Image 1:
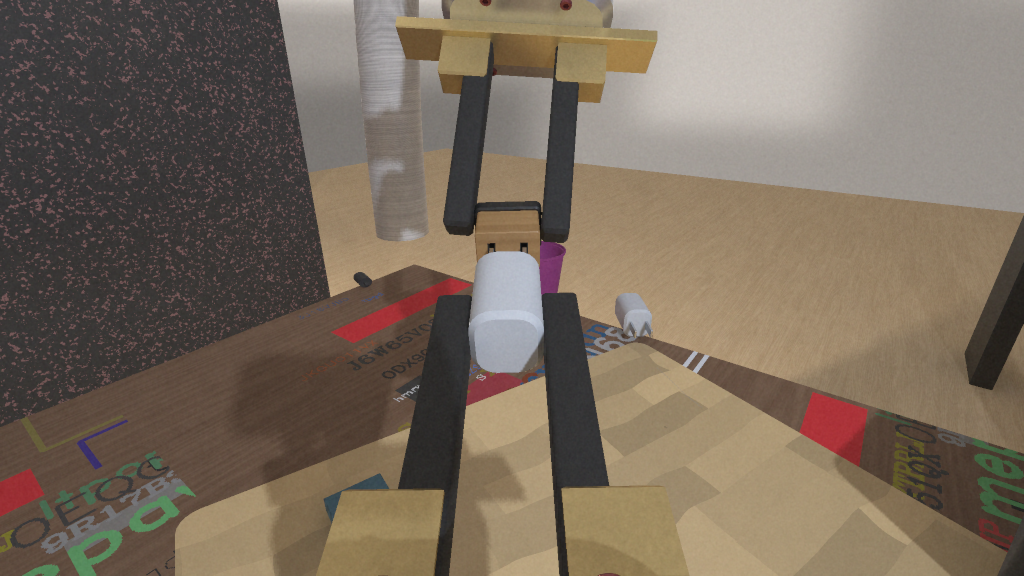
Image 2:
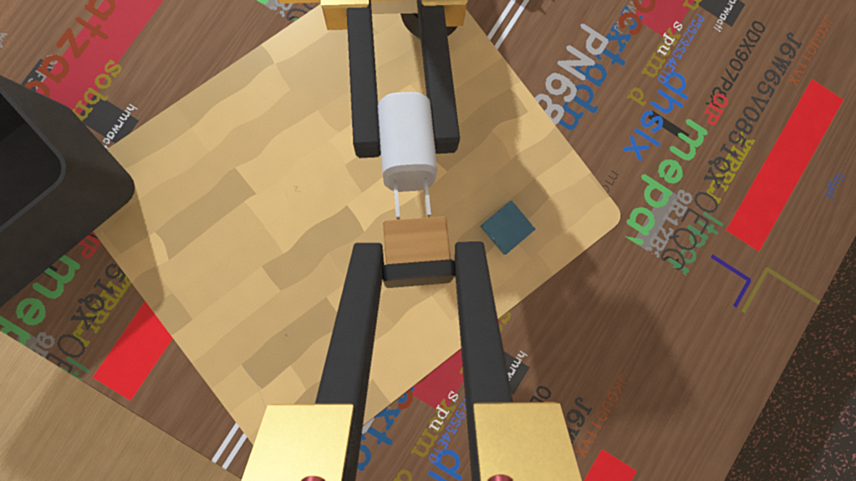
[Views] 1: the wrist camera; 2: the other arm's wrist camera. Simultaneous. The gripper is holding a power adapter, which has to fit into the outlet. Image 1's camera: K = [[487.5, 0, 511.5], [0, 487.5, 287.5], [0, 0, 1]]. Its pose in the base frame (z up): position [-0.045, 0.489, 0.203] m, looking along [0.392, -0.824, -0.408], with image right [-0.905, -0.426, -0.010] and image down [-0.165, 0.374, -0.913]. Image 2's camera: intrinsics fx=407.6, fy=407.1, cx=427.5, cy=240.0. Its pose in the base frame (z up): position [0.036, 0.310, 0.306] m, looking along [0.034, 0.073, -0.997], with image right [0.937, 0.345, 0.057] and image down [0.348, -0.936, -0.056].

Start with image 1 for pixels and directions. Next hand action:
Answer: It's lined up and straight, so push it straight in.
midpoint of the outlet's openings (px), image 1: (507, 251)
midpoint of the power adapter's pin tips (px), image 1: (508, 254)
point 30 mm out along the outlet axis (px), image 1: (507, 297)
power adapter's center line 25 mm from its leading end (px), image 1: (507, 292)
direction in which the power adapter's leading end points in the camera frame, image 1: [0.00, -0.59, 0.81]
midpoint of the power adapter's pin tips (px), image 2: (413, 219)
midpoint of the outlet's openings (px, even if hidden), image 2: (414, 224)
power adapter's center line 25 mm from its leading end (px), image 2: (408, 163)
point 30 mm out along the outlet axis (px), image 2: (408, 158)
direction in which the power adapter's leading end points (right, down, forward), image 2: [0.09, 0.96, -0.26]
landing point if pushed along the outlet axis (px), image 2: (413, 224)
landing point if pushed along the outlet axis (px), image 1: (508, 251)
